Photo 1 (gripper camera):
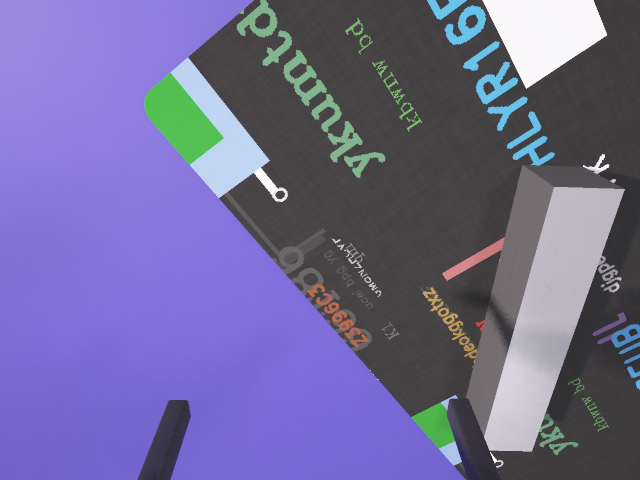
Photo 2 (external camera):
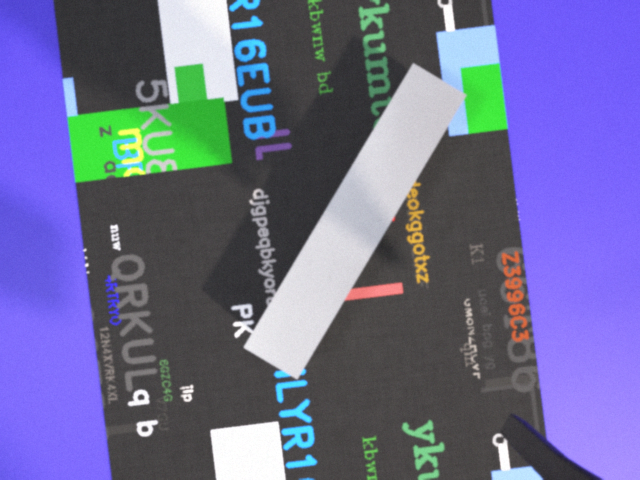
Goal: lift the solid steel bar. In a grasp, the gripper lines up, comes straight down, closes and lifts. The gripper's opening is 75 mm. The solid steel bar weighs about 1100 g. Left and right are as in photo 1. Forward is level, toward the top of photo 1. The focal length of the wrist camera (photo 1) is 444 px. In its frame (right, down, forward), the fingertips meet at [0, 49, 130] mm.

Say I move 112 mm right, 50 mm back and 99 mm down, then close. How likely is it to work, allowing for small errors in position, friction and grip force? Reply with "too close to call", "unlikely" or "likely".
likely
